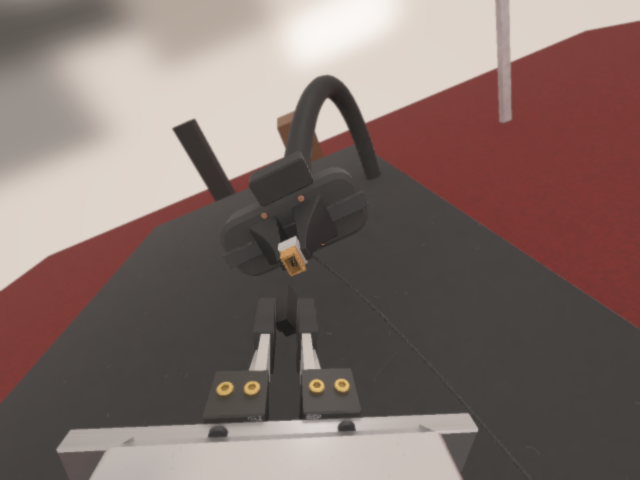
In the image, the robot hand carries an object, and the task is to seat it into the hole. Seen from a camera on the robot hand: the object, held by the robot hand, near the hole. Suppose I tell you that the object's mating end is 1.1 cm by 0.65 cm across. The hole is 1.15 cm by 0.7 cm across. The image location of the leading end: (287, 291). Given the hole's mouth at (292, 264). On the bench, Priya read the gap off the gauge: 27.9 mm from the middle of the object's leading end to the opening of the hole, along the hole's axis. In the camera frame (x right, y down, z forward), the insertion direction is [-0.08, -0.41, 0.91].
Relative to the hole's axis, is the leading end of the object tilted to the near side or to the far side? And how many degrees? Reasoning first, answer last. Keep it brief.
If it were straight, the object would be seen about 32° from end-on
It's seen about 47° from end-on
Its rear end leans 47 - 32 = 15° to the far side, so its leading end points to the near side
=> Near side, 15 deg

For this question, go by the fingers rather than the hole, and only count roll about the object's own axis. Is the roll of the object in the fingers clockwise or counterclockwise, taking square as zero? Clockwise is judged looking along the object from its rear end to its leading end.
Counterclockwise

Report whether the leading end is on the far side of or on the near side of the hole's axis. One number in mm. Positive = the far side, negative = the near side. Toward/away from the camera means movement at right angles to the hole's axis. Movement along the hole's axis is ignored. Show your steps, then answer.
Leading end at (287, 291), hole at (292, 264)
Gap along the axis ≈ 27.9 mm
Pushed straight in, it lands at (288, 267)
Its miss has a component of 2.7 px to the far side
Scale that way ≈ 1.38 px/mm
Offset = 2.7 / 1.38 = 2.0 mm
=> 2.0

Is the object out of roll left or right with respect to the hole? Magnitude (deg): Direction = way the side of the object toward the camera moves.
Left, 1 deg

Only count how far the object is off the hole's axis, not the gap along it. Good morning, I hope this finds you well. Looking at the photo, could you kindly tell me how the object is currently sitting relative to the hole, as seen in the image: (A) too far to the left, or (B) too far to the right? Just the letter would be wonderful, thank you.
A

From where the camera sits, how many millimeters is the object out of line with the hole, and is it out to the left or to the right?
2.6 mm, to the left

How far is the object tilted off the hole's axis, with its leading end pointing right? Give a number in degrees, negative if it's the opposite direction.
1

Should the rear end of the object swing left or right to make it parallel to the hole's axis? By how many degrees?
Right, 1 deg

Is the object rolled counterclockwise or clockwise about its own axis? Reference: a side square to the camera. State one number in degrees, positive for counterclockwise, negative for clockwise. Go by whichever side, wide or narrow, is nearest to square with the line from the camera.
31

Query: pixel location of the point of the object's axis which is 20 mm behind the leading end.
(286, 320)

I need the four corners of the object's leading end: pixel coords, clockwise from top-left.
(277, 286), (288, 282), (297, 295), (287, 298)

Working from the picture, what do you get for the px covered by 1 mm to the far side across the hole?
1.4

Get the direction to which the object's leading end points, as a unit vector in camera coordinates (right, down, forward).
[-0.05, -0.63, 0.78]

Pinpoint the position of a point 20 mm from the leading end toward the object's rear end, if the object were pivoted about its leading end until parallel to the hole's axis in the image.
(287, 313)
